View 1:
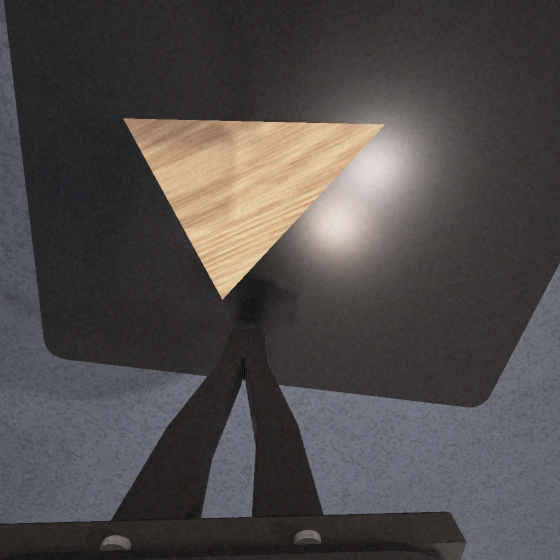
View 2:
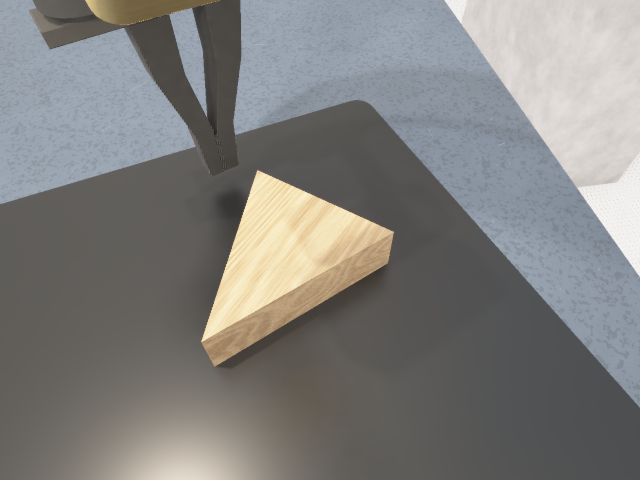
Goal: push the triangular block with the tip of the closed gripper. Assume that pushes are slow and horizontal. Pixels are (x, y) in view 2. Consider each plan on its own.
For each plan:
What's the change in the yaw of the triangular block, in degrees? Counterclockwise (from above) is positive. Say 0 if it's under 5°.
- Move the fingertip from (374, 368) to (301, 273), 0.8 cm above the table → 0
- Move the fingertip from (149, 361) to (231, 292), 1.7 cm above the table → 15
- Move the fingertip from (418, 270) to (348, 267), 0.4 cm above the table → 11
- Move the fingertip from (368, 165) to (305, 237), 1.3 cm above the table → 0
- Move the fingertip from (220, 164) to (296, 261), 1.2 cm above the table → -39
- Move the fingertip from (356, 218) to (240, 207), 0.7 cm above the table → 20
